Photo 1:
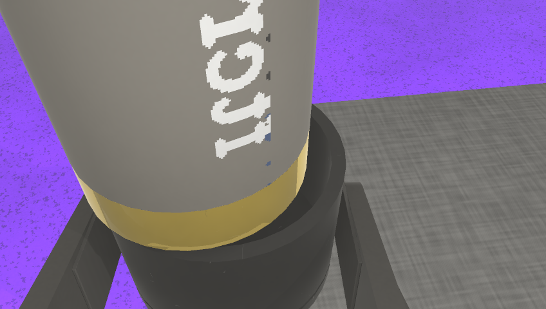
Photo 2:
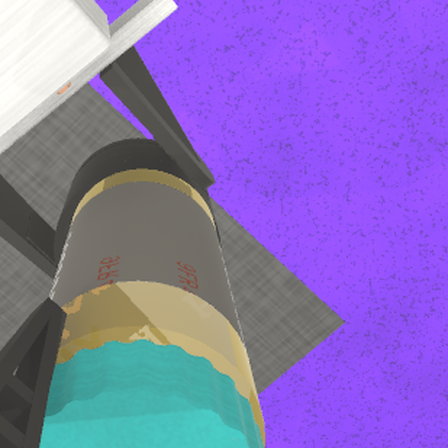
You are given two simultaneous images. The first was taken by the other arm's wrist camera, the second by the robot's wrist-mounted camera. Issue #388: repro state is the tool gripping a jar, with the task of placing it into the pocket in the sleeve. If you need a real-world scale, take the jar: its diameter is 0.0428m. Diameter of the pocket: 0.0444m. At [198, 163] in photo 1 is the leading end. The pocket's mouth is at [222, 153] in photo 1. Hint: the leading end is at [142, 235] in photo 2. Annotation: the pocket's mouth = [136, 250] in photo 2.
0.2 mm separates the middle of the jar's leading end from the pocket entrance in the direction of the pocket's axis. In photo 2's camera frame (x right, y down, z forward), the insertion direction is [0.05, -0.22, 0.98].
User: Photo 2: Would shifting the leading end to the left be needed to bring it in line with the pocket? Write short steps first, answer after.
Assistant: Leading end at [142, 235], pocket at [136, 250]
Gap along the axis ≈ 0.2 mm
Pushed straight in, it lands at [142, 234]
Its miss has a component of 5.5 px to the right
Scale that way ≈ 3.35 px/mm
Offset = 5.5 / 3.35 = 1.6 mm
=> yes
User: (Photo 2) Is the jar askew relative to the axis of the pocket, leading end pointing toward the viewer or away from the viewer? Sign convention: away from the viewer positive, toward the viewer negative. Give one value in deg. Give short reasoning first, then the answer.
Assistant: If it were straight, the jar would be seen about 25° from end-on
It's seen about 25° from end-on
Its back end leans 25 - 25 = 0°
=> 0
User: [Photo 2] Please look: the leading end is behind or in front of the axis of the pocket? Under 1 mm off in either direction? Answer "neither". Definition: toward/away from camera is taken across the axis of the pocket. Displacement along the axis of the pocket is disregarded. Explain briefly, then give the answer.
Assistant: Photo 2: leading end at [142, 235], pocket at [136, 250]
Photo 1: leading end at [198, 163], pocket at [222, 153]
Let g be the gap along the axis, d the offset away from photo 2's camera, and s the offset to the right in photo 2
s ≈ 1.6 mm
In photo 2 it looks -4.5 mm out along the axis: 0.44 g + 0.9 d - 0.01 s = -4.5
In photo 1 it looks -1.4 mm out along the axis: 0.7 g + 0.47 d + 0.54 s = -1.4
Solving: g = 0.2 mm, d = -5.1 mm
=> in front
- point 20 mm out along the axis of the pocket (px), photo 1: [213, 73]
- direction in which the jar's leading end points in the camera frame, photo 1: [-0.01, 0.69, 0.72]
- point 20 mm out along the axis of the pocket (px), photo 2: [135, 284]
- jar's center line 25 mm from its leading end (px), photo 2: [141, 276]
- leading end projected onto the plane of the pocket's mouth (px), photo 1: [198, 164]
